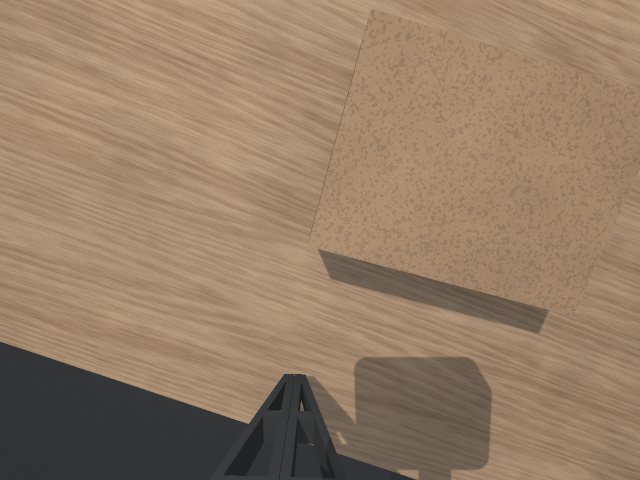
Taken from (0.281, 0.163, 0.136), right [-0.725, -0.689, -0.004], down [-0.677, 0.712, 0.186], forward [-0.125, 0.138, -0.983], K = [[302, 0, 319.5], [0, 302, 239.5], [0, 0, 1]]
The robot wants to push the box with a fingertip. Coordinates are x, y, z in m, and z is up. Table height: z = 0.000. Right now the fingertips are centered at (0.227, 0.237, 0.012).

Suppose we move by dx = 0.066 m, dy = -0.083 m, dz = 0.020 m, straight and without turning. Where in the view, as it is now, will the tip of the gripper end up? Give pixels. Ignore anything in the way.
(312, 136)

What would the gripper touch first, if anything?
The box
